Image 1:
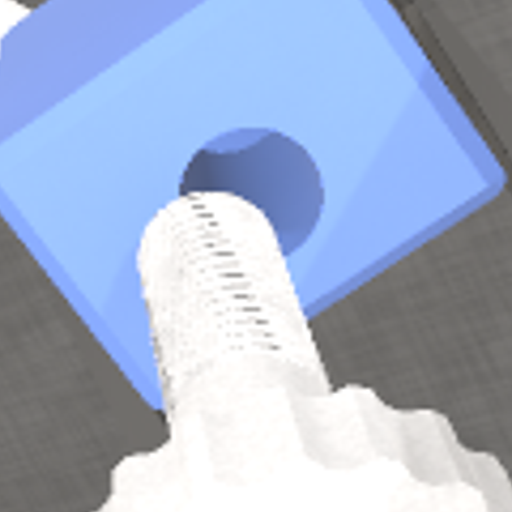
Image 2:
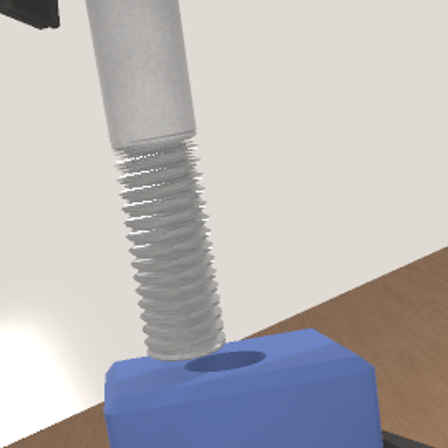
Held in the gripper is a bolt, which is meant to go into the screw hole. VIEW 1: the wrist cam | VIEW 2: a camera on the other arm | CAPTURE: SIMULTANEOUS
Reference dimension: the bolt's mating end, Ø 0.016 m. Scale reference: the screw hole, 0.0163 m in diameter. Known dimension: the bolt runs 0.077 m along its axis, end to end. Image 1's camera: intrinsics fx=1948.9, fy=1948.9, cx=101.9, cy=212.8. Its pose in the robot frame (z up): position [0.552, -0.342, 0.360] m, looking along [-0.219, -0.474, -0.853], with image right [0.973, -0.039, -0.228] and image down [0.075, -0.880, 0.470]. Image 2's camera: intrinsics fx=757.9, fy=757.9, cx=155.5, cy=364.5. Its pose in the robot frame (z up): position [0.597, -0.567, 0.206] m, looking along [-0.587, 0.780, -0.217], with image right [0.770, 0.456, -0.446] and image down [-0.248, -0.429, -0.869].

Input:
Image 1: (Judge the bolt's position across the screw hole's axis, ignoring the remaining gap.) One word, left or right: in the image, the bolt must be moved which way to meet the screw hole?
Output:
right
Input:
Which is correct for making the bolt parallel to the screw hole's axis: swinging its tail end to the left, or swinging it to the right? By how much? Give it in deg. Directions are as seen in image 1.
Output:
left, 2 deg
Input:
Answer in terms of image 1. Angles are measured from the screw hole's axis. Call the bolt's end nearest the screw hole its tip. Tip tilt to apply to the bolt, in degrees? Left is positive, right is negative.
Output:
-2°
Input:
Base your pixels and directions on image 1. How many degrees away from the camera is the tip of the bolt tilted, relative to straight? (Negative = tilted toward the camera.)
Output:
-6°
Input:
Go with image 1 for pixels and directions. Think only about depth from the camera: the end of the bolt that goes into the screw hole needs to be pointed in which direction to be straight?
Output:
Away from the camera
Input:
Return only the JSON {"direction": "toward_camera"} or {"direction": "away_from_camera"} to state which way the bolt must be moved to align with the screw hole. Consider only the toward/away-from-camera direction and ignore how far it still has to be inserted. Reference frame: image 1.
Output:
{"direction": "toward_camera"}
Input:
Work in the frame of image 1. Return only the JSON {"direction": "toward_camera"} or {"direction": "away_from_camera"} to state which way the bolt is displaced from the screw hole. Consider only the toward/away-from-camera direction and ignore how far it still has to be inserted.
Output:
{"direction": "away_from_camera"}
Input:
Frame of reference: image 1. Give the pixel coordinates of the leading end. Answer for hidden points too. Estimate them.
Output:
(206, 253)
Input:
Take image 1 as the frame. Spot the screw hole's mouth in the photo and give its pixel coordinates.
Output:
(251, 197)
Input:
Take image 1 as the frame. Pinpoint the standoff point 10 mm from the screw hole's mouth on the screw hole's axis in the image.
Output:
(258, 225)
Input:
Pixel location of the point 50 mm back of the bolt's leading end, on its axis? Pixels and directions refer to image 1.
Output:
(270, 488)
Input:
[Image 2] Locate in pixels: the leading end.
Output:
(186, 348)
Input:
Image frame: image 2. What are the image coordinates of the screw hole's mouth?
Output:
(225, 361)
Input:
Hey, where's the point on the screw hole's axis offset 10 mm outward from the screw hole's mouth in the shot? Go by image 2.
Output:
(217, 311)
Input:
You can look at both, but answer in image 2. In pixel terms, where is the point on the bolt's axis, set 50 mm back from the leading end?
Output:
(143, 75)
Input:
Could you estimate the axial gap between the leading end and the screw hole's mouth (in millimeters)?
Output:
4.0 mm
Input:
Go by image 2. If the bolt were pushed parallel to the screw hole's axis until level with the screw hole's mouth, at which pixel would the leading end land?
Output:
(189, 368)
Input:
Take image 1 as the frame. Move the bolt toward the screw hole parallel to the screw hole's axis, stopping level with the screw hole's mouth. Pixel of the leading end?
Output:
(204, 242)
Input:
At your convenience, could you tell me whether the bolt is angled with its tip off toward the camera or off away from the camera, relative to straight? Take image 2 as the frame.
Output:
Away
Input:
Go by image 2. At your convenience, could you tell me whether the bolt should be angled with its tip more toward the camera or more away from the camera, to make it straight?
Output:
Toward
